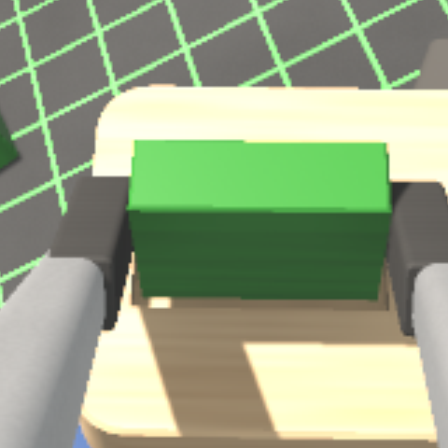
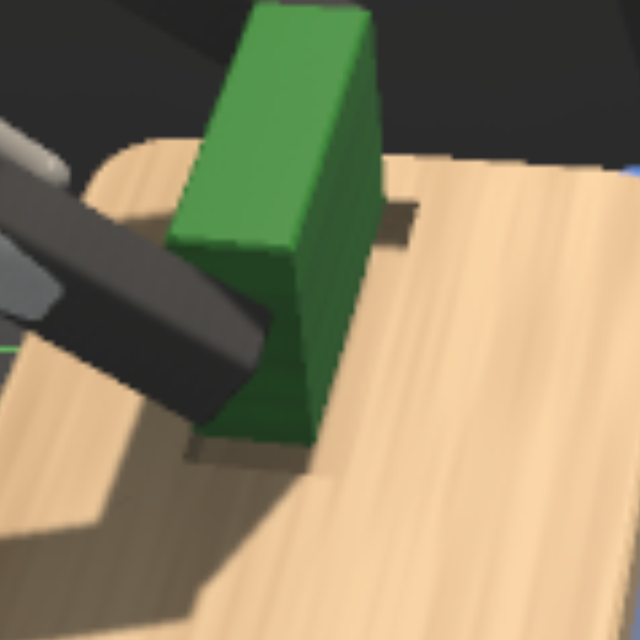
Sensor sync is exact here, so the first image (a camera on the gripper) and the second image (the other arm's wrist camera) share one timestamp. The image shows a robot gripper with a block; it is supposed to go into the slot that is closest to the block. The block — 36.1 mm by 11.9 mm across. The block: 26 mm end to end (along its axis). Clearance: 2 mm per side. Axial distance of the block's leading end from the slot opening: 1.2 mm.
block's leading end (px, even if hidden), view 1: (260, 266)
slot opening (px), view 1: (260, 264)
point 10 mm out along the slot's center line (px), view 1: (260, 231)
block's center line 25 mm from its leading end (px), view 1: (260, 178)
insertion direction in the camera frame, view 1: [-0.01, 0.56, 0.83]
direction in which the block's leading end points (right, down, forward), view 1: [0.00, 0.56, 0.83]
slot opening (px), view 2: (306, 325)
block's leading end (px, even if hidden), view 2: (294, 316)
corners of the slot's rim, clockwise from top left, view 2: (273, 189), (419, 201), (344, 478), (181, 461)
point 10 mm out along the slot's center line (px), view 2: (298, 253)
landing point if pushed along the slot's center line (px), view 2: (295, 324)
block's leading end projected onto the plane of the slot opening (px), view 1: (260, 270)

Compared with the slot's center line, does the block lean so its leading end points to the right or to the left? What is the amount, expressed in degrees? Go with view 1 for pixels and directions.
0 degrees

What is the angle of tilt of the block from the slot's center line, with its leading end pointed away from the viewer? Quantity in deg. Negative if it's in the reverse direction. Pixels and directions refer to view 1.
0

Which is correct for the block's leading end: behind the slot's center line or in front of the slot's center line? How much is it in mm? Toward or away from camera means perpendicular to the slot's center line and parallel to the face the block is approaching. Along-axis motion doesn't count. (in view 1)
in front, 1.2 mm

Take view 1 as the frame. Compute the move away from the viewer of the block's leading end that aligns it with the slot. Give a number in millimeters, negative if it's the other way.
1.2

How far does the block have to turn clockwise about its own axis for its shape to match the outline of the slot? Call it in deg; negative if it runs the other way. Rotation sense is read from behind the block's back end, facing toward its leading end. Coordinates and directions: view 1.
0

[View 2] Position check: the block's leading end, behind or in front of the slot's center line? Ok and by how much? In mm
behind, 0.3 mm
